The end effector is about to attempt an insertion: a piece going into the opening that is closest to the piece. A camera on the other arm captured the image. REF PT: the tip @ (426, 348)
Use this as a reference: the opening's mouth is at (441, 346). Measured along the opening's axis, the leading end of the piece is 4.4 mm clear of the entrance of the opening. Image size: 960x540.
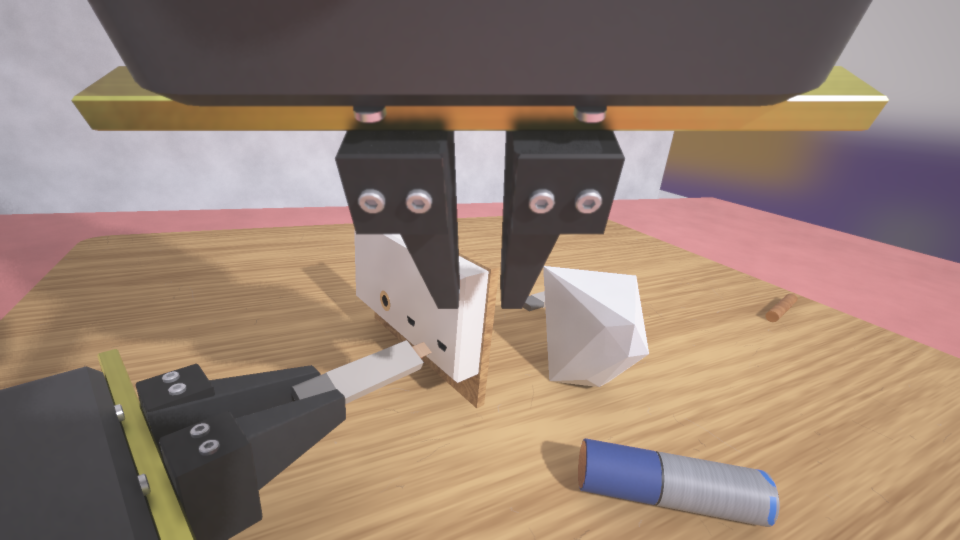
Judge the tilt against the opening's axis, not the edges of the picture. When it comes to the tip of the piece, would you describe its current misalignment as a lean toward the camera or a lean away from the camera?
Away

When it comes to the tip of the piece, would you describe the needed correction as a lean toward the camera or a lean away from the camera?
Toward

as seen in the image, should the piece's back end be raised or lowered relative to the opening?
it should be raised.

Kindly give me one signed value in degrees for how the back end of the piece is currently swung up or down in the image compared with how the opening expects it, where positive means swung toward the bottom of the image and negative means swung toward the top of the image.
+3.3°

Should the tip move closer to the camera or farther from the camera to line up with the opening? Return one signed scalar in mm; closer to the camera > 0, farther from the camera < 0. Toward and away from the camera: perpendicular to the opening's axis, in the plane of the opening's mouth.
5.4

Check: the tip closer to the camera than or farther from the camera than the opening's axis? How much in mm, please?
5.4 mm farther
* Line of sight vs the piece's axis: 57.0 deg
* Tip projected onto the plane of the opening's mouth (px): (435, 345)

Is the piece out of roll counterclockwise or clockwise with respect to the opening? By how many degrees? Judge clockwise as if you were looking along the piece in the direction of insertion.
Can't tell exactly from this view: somewhere between 49.0 deg clockwise and 17.0 deg clockwise. I'd look again from closer, or from another side.
